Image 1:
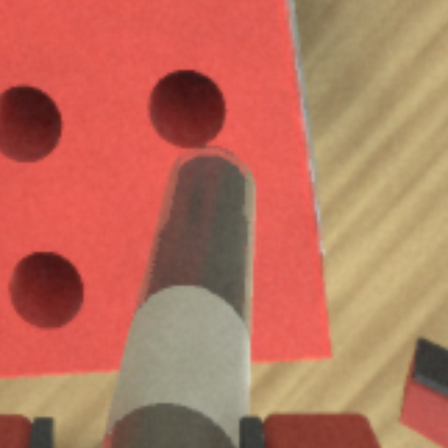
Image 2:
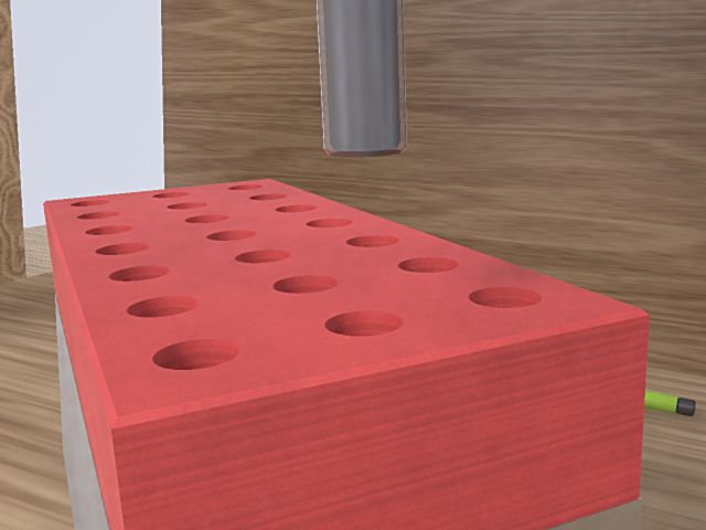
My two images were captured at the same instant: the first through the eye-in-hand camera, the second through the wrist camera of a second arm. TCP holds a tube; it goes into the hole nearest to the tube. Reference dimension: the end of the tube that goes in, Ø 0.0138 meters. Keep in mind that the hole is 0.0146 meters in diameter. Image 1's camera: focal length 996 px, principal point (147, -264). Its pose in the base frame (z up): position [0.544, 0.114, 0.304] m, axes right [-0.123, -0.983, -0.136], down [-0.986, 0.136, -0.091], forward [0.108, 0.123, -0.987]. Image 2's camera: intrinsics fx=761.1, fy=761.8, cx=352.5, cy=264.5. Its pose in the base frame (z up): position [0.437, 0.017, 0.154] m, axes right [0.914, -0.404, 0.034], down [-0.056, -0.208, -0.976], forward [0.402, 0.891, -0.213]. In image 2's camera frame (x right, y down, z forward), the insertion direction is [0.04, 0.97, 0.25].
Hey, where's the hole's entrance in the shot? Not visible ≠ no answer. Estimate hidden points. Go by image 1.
(186, 109)
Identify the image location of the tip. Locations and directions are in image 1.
(211, 188)
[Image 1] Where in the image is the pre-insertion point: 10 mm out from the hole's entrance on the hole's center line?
(182, 129)
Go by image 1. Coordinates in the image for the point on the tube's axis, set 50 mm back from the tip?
(181, 401)
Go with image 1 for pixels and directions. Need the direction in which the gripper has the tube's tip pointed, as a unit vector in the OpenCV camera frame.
[0.13, 0.01, 0.99]
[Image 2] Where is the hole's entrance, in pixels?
(363, 322)
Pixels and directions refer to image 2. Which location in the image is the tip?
(365, 153)
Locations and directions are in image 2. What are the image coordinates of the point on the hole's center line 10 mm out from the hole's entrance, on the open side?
(361, 270)
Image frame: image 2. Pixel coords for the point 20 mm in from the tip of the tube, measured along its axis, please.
(360, 27)
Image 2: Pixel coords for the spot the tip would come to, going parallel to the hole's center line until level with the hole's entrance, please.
(372, 334)
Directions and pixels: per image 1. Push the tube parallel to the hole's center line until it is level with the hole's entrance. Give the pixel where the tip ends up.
(221, 112)
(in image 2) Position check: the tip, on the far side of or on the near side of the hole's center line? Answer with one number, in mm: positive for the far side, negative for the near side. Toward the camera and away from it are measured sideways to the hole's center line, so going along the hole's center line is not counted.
-6.3
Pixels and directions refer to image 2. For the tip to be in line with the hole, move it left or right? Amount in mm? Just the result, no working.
Left, 1.5 mm
